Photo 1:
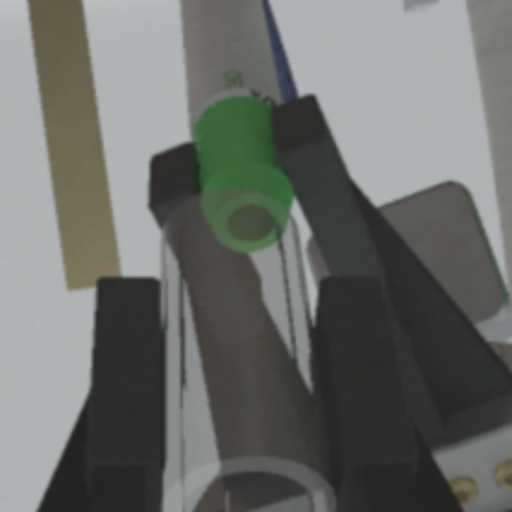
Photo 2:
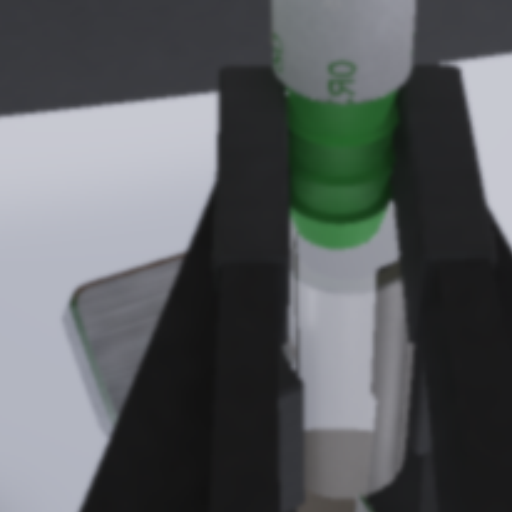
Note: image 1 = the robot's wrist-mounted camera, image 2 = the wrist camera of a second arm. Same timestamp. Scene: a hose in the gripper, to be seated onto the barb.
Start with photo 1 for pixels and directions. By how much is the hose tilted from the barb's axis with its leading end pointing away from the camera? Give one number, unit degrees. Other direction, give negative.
0
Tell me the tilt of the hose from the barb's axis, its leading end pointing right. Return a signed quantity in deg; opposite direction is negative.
1
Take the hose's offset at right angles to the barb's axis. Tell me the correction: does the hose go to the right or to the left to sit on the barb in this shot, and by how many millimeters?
To the right, 3 millimeters
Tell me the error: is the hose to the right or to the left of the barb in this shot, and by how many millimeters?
To the left, 3 millimeters
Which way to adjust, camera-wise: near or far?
Far.
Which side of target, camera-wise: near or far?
Near.
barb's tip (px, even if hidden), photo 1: (250, 223)
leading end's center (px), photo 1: (230, 241)
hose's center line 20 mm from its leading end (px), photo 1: (239, 371)
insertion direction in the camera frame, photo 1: [-0.01, -0.59, 0.81]
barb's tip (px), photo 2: (337, 220)
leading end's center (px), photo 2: (348, 241)
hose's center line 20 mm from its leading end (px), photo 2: (345, 363)
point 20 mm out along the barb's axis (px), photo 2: (332, 352)
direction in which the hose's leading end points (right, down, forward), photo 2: [-0.04, -0.87, -0.49]
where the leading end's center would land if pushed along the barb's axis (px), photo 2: (350, 196)
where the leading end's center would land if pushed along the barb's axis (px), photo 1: (226, 206)
